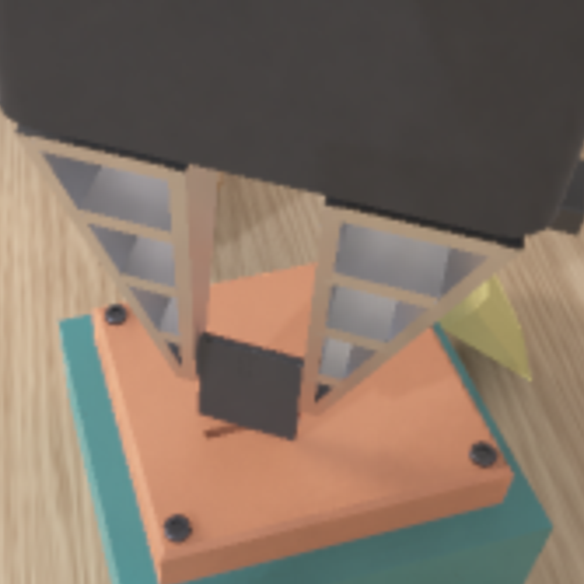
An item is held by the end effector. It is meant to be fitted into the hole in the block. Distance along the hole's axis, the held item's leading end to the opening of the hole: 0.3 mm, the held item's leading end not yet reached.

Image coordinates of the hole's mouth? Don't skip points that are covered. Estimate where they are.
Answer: [252, 424]

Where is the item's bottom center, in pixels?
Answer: [246, 424]

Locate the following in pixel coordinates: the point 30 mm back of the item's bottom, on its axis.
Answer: [252, 353]

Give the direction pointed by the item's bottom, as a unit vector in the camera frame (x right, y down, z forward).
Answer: [0.02, 0.68, 0.73]

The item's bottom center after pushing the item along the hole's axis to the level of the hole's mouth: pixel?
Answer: [246, 425]

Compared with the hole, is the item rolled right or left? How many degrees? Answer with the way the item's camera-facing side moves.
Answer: Left, 33 degrees

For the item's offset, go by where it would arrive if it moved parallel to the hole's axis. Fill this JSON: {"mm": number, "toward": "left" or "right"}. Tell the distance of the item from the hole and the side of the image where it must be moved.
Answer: {"mm": 1.5, "toward": "right"}

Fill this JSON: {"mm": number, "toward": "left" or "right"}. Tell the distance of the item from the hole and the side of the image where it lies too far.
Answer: {"mm": 1.5, "toward": "left"}

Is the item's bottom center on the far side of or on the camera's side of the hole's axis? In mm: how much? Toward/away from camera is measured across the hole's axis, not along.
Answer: Camera's side, 0.6 mm
